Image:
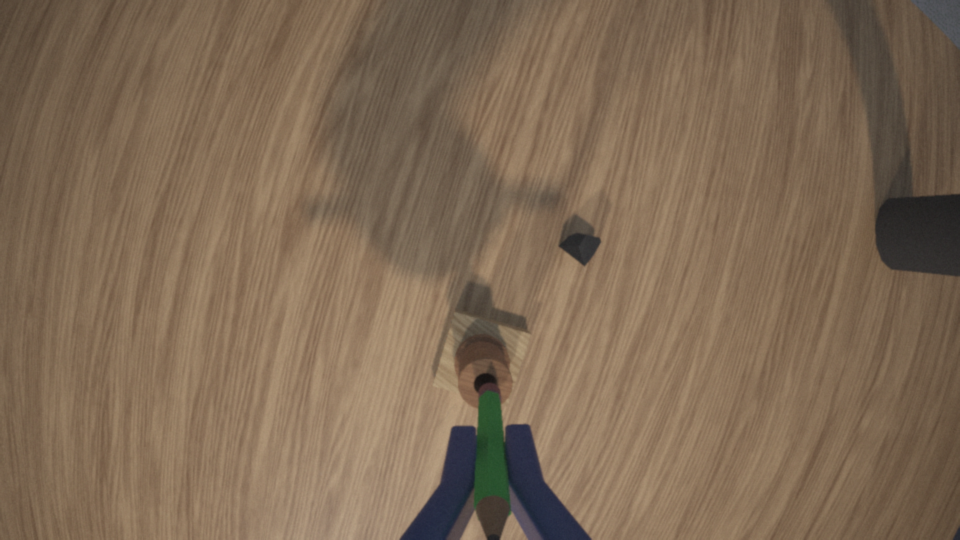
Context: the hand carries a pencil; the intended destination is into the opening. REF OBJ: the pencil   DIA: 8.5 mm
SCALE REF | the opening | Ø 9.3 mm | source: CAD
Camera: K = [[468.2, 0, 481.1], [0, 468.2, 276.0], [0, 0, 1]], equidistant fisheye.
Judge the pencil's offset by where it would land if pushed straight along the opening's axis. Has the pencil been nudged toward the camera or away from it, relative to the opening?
Away from it

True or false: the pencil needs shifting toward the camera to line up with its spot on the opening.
True

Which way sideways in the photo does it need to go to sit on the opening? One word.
left

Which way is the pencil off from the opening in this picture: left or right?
right

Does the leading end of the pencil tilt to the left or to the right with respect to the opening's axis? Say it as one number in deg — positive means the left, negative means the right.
-3

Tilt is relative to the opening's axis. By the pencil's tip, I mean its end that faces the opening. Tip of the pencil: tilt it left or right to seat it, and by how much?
Left by 3°

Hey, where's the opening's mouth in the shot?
(485, 384)

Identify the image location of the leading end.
(489, 392)

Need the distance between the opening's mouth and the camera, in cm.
18.2 cm

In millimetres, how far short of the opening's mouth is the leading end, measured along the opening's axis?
3.4 mm

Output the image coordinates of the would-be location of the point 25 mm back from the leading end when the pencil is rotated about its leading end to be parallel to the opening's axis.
(493, 415)

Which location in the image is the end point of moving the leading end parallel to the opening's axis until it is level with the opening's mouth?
(489, 390)
